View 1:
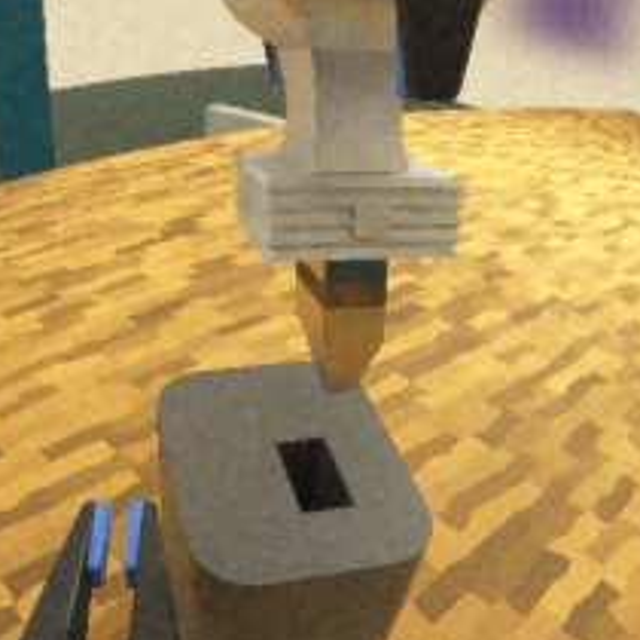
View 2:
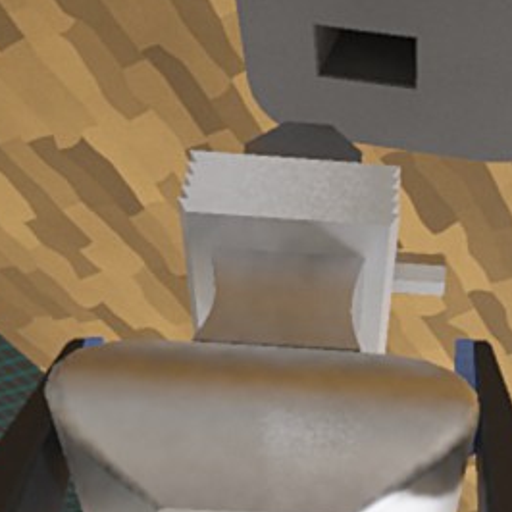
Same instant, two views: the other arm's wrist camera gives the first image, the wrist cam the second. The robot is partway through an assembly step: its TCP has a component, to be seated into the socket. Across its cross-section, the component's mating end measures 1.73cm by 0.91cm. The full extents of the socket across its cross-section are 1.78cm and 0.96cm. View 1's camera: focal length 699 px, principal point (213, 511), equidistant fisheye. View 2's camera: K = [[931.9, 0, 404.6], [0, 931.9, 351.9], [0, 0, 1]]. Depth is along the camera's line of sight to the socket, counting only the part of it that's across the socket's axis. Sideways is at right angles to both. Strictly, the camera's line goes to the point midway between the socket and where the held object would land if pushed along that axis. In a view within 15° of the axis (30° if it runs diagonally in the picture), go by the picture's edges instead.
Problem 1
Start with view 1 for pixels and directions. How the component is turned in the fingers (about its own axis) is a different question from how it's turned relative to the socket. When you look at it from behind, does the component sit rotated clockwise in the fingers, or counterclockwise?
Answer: clockwise
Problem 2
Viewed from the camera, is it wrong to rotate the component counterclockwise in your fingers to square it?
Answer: No
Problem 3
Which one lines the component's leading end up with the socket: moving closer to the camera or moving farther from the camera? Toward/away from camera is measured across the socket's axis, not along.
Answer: Farther
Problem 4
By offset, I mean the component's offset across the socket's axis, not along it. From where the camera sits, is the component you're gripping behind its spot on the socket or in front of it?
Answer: In front
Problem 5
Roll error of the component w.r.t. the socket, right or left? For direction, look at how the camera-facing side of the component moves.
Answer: Left
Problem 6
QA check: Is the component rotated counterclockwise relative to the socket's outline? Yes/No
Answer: No
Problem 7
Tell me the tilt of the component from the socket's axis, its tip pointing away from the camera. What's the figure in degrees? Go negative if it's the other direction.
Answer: -11
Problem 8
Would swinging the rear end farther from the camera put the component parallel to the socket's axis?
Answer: No
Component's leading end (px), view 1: (334, 382)
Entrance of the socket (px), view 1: (313, 473)
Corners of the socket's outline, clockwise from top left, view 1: (276, 443), (323, 438), (353, 504), (302, 511)
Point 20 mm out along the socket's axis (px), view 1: (328, 388)
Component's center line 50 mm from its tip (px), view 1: (340, 58)
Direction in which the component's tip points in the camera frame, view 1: [0.04, 0.80, 0.60]
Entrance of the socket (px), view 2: (365, 57)
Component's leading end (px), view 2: (308, 133)
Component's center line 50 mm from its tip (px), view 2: (278, 373)
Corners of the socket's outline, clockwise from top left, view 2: (314, 25), (415, 38), (414, 87), (318, 74)
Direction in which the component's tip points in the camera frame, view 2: [0.01, -0.75, 0.66]
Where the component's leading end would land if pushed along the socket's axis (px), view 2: (347, 51)
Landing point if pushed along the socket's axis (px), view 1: (315, 485)
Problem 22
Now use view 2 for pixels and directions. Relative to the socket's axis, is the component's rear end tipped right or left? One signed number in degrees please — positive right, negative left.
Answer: +11
